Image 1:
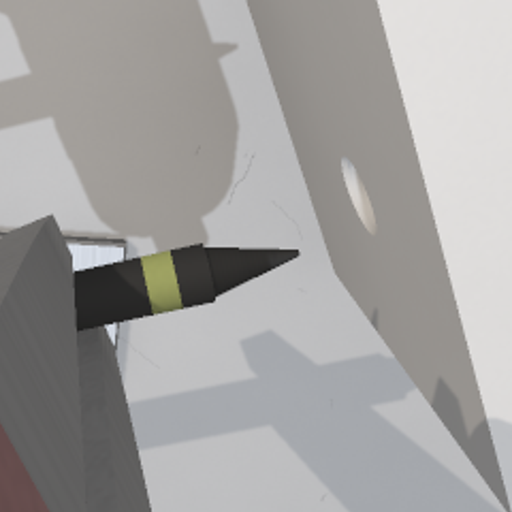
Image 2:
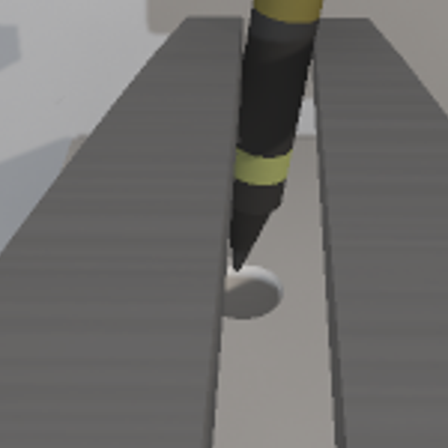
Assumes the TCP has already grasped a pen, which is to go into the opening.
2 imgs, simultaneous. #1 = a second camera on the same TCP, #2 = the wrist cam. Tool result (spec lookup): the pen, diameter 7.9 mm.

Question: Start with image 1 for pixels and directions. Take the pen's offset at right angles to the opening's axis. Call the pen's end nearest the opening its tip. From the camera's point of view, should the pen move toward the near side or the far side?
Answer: Toward the far side.
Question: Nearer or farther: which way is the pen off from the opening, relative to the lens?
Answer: Nearer
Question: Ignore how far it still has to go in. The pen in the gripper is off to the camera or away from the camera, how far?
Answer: To the camera, 7.5 mm.
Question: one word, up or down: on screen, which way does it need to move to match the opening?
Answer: up
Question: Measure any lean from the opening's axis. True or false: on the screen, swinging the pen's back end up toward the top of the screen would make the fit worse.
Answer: True
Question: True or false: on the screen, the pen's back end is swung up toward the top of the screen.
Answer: True
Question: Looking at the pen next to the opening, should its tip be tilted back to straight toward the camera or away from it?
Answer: Its tip should be tilted back toward the camera.
